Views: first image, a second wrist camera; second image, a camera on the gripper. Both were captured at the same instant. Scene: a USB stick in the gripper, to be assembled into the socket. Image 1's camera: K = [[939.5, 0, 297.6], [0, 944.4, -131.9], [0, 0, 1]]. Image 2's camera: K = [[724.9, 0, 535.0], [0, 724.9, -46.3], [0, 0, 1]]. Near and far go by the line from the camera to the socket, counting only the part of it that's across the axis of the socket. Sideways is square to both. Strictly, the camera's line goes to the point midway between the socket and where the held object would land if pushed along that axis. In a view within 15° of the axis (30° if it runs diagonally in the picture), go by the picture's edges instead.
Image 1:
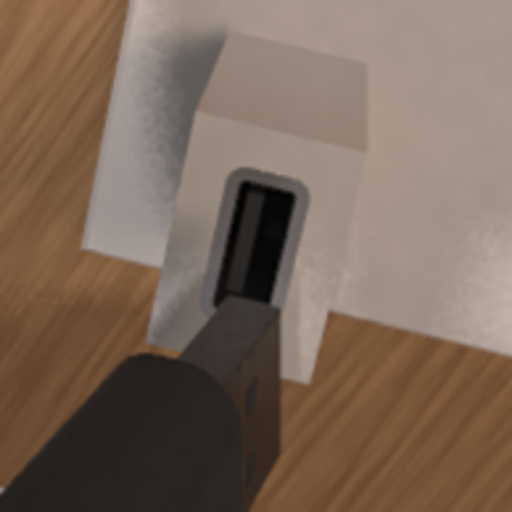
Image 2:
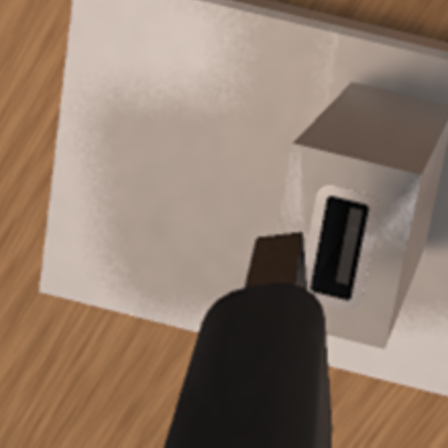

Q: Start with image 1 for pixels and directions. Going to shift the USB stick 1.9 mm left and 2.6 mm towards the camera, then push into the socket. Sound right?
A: Not yet. Swing the USB stick's back end 18° right, pivoting on its leading end. Twist it 13° clockwise, as seen from its back end. Then make that move, and push it straight in.
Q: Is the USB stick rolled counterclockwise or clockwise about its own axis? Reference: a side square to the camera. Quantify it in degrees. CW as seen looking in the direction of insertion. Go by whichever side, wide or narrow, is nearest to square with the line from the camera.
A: 30° counterclockwise
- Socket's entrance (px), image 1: [253, 250]
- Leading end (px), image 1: [254, 374]
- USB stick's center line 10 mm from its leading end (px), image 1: [192, 465]
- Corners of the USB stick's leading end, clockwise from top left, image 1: [228, 293], [282, 306], [281, 455], [228, 439]
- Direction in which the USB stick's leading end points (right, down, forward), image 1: [0.37, -0.11, 0.92]
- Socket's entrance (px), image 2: [339, 248]
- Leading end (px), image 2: [283, 287]
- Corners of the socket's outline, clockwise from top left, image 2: [327, 193], [370, 204], [351, 301], [309, 291]
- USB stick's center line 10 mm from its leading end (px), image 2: [272, 360]
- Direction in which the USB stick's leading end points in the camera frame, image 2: [-0.23, -0.20, 0.95]
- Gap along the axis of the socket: 11.8 mm
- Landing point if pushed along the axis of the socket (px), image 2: [325, 224]
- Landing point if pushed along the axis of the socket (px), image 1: [270, 282]
